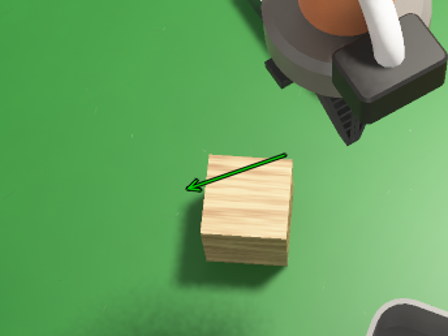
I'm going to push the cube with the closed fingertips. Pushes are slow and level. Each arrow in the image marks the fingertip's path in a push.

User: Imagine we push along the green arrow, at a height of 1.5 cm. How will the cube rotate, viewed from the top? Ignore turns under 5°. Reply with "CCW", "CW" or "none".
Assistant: CCW
